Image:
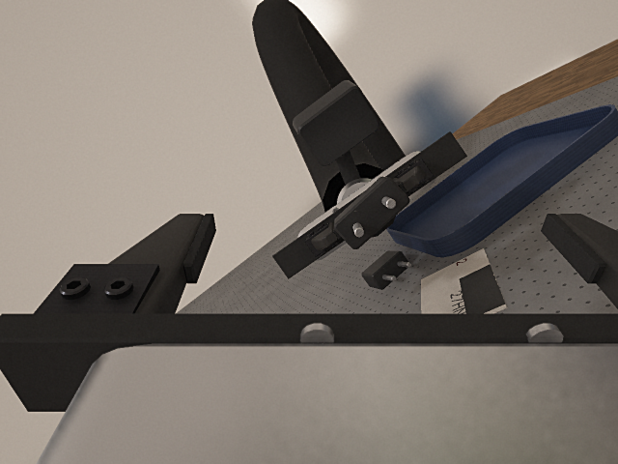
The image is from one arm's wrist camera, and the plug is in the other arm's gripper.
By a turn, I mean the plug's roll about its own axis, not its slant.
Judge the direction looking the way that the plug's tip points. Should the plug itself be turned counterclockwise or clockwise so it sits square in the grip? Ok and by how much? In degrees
counterclockwise, 8°
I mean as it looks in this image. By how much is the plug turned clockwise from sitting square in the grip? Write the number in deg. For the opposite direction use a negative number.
-8
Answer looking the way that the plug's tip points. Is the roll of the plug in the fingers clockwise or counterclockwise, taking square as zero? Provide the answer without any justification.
clockwise
